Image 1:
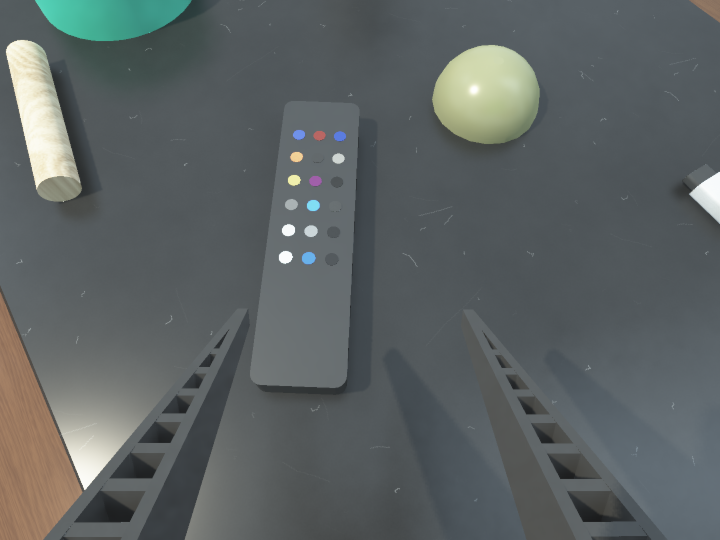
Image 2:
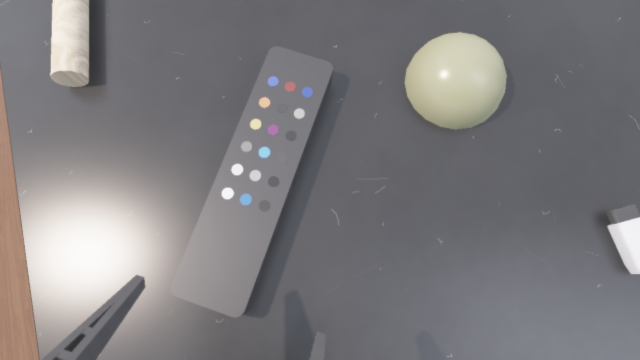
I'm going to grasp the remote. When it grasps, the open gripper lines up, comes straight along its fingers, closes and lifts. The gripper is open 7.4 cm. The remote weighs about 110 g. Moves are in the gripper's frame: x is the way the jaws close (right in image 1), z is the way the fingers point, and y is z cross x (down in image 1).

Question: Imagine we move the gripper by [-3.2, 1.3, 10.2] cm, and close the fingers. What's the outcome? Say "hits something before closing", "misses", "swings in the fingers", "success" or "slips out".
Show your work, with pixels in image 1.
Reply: Open fingertips: [228, 239] and [364, 240]
Their height above the table: 1.0 cm
Way in: clear.
The fingers overlap it by 1.6 cm from their tips.
Width at the pads: 4.6 cm
Once gripped, the pads press on it head-on.
Weight: about 110 g
Center of mass: [312, 233]
The pads can hold that.
Answer: success

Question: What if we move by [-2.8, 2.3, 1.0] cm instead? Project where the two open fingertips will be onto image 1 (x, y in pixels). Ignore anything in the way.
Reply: [186, 354] and [378, 355]

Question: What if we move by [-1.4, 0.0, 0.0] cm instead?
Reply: [207, 316] and [420, 317]

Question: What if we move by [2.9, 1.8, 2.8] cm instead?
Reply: [335, 318] and [513, 319]

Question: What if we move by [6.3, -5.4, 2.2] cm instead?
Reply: [433, 146] and [649, 149]
